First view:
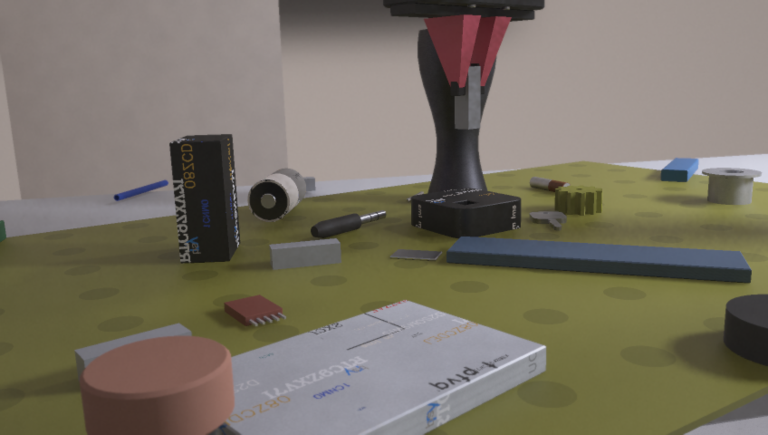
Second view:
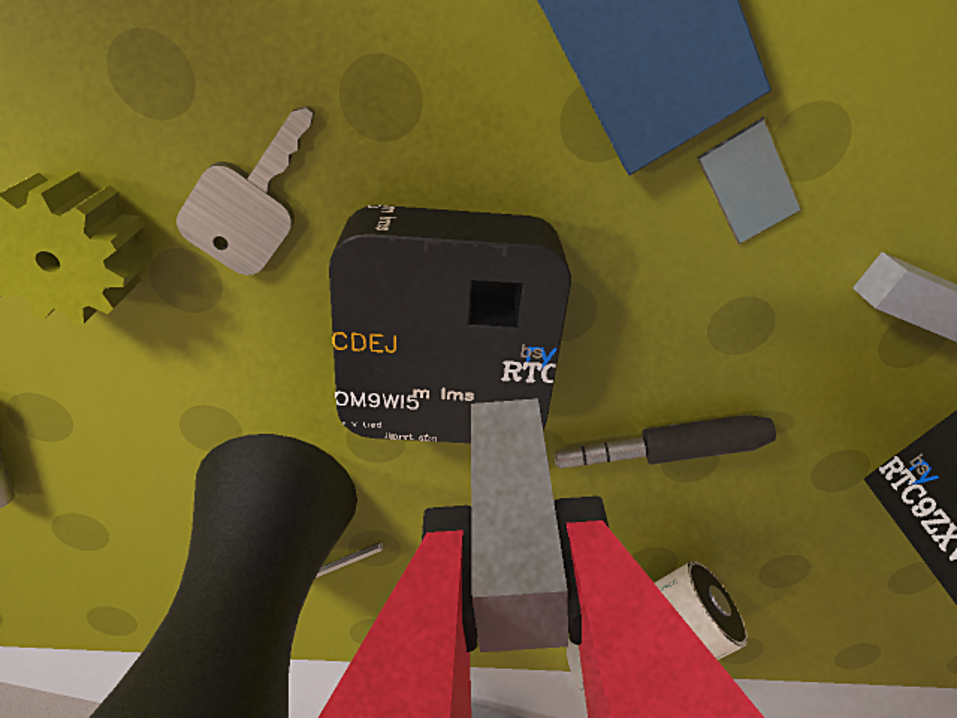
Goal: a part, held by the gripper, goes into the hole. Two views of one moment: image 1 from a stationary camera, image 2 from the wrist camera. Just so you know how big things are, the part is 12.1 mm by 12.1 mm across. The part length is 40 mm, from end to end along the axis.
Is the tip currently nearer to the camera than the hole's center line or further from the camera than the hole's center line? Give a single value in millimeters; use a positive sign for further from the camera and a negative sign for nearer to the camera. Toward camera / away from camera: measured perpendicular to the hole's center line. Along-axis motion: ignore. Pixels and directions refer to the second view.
-1.9
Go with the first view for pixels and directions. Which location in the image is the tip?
(467, 128)
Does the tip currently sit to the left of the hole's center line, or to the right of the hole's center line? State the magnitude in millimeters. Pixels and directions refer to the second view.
right, 0.3 mm
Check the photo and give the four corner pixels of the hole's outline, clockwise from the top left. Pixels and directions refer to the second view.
(472, 281), (522, 285), (517, 328), (469, 325)
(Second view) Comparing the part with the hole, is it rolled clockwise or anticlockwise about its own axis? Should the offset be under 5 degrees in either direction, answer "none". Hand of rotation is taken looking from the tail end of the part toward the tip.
anticlockwise
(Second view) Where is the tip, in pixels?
(506, 427)
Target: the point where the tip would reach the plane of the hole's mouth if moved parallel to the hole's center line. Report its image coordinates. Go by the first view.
(467, 202)
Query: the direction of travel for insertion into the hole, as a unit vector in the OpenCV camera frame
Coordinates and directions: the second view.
[-0.01, -0.55, 0.84]
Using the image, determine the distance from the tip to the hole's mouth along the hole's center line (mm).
50.7 mm
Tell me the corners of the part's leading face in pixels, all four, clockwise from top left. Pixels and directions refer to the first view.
(454, 128), (466, 127), (480, 128), (468, 129)
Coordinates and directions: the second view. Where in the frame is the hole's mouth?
(495, 305)
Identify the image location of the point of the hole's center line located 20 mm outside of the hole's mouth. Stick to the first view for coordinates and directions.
(466, 173)
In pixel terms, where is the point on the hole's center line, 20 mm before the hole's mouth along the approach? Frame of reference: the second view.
(498, 347)
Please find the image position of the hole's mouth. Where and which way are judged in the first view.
(466, 202)
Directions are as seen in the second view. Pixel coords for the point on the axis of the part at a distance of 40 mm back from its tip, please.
(521, 621)
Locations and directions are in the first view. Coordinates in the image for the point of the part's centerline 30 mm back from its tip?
(467, 82)
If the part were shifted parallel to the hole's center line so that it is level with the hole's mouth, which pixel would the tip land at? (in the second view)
(496, 299)
